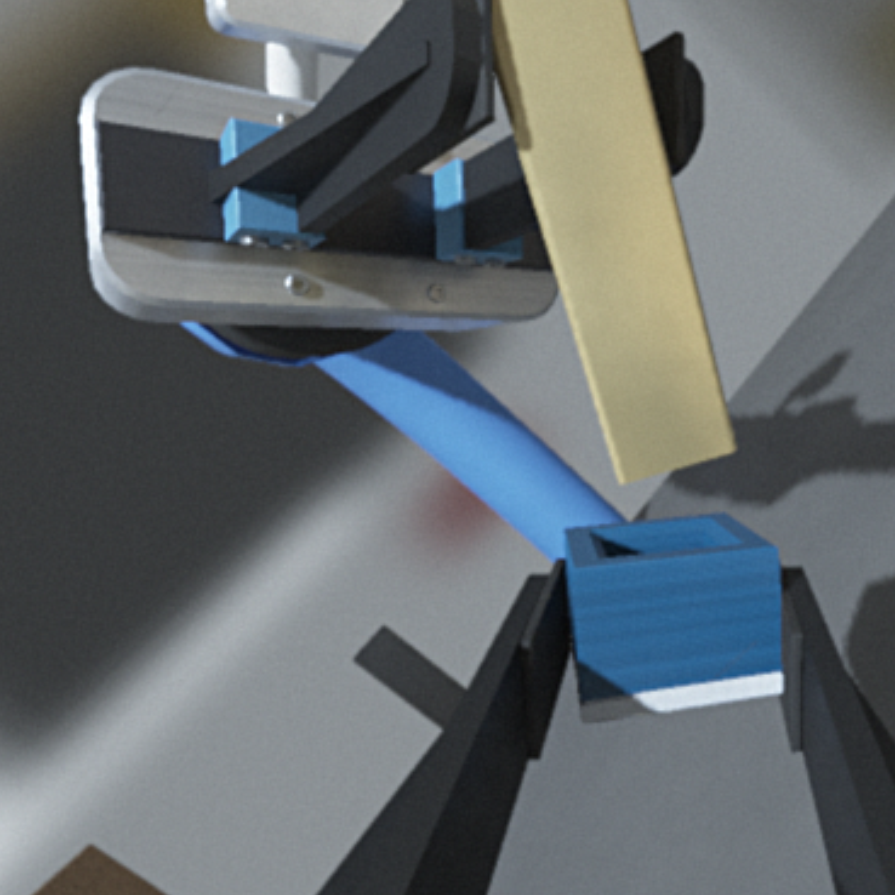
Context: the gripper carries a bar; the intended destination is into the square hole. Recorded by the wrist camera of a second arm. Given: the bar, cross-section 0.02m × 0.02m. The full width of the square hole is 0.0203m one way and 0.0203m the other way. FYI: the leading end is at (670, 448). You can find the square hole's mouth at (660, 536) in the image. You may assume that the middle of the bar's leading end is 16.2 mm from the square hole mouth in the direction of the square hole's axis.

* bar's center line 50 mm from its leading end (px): (588, 148)
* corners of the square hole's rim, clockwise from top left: (599, 530), (702, 520), (729, 542), (610, 554)
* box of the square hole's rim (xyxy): [599, 520, 729, 554]
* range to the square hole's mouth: 13.5 cm
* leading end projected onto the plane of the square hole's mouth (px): (676, 541)
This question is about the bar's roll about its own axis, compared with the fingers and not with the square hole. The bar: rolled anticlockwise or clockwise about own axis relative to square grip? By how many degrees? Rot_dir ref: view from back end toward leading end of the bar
clockwise, 30.0°
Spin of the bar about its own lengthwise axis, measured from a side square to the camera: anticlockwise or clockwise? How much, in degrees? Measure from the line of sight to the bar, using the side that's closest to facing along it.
anticlockwise, 3.1°
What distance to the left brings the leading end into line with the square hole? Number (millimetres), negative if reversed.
2.7
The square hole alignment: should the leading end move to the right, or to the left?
left
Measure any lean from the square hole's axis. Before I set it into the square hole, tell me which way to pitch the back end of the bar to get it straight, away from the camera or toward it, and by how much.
Away from the camera by 14.3°
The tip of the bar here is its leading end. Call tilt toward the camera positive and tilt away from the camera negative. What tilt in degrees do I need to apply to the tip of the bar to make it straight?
+14.3°
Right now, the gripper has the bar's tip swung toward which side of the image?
Right
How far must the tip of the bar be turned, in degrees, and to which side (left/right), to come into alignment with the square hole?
11.4 degrees, left
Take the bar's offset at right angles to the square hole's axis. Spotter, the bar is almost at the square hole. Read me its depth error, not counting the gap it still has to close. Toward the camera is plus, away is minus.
+4.8 mm
